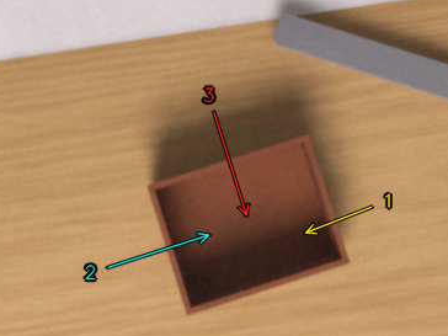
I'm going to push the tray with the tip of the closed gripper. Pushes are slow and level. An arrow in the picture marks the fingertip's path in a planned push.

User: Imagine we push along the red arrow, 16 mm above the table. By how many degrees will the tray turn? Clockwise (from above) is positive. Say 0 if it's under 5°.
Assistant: 0
